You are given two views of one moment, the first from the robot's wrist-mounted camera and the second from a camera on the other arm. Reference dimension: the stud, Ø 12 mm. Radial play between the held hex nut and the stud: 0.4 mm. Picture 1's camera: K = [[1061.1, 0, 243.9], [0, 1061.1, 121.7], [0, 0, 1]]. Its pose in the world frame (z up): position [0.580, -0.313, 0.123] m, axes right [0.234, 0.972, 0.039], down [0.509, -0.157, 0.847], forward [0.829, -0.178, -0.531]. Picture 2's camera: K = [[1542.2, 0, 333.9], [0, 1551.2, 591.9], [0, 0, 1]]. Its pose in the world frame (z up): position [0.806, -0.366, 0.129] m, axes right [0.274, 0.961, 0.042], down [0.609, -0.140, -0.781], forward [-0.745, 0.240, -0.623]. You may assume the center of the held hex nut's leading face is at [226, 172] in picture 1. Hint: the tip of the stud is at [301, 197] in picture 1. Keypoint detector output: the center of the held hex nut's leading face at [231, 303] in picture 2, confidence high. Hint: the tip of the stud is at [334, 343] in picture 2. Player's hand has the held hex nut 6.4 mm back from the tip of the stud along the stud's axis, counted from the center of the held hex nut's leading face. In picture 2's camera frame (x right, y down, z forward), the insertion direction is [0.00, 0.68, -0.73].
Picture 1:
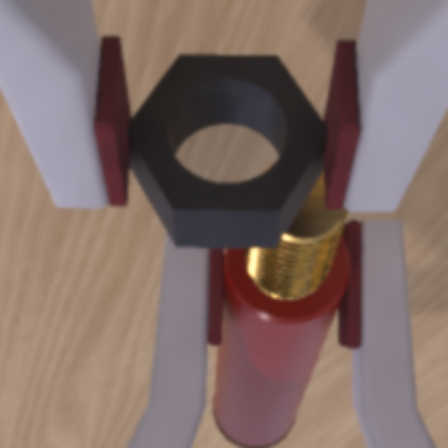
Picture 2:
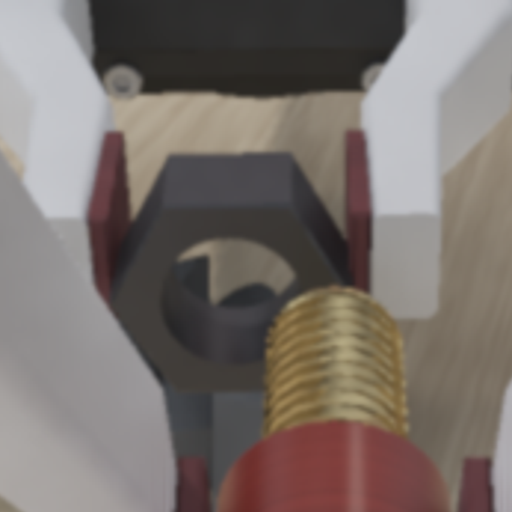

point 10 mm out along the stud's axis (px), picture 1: [309, 161]
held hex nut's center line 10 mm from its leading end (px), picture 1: [227, 130]
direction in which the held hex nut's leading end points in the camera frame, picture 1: [-0.02, 0.50, 0.87]
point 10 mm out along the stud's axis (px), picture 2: [334, 281]
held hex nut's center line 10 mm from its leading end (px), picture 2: [234, 249]
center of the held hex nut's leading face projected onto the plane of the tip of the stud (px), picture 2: [227, 344]
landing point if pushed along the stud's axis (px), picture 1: [225, 194]

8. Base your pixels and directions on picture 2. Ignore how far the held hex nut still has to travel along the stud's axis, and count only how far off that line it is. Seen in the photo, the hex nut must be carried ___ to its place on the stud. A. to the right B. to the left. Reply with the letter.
A

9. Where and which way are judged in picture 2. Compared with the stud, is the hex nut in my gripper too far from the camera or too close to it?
It's too far from the camera.

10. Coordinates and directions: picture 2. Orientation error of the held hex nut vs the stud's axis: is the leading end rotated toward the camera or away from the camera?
toward

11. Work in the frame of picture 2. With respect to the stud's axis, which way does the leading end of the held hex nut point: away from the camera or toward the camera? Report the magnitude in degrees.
toward, 2°

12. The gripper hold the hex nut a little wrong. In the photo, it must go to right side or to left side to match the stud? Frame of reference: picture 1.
Right side

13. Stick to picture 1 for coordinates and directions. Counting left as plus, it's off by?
9 mm
